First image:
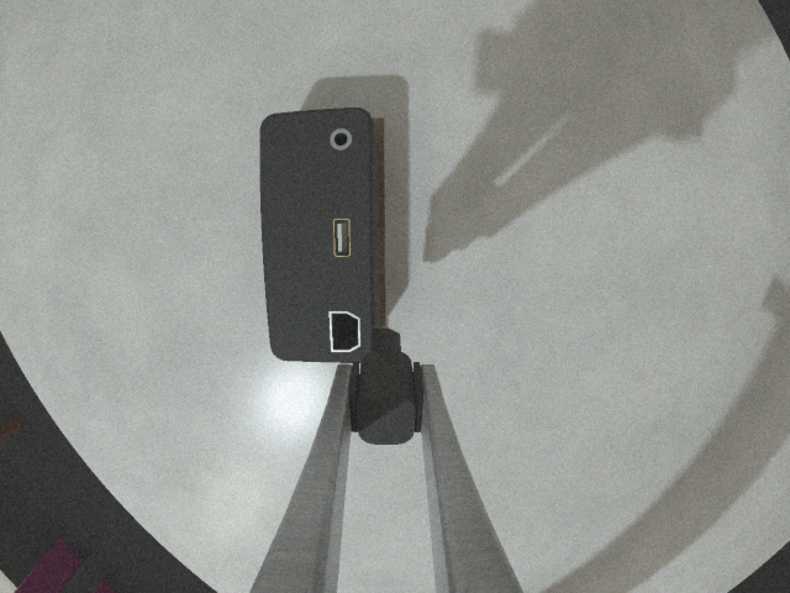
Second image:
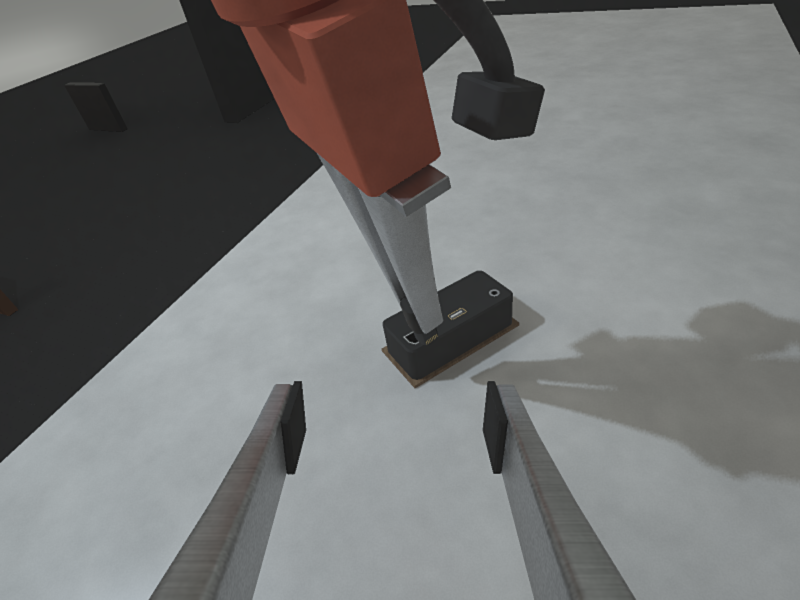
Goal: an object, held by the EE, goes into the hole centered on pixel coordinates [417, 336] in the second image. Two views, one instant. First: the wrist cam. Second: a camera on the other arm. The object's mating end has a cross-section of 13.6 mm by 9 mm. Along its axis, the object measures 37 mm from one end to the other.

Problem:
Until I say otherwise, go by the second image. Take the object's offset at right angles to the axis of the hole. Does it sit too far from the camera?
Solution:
No.
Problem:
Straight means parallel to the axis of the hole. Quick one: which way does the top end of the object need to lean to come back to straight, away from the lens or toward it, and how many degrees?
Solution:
Away from the lens, 7.9°
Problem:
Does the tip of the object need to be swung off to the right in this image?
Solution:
No.
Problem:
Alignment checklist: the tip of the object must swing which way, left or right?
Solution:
left
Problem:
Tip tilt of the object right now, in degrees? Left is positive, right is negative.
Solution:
-8.1°
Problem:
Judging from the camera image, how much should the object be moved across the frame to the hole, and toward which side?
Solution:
7.3 mm toward the left
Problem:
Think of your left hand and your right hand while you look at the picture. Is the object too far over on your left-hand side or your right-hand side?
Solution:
It's too far over on the right-hand side.
